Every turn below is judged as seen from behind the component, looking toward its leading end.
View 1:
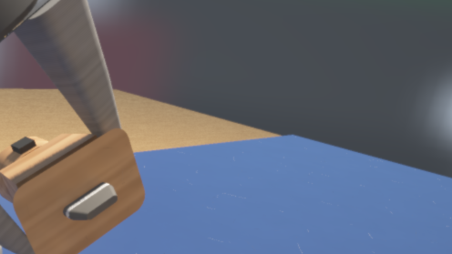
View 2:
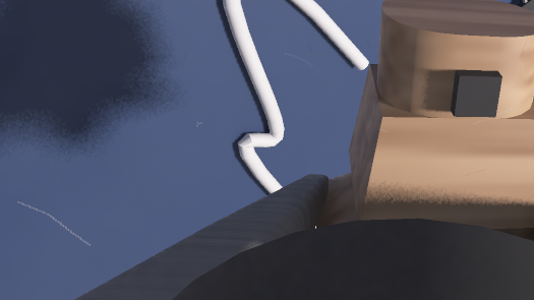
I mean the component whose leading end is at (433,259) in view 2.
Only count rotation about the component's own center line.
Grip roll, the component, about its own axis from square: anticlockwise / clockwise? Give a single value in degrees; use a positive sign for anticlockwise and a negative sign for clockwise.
12

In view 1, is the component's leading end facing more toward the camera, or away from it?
Toward

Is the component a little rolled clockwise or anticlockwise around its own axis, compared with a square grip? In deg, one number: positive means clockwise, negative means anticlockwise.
-12
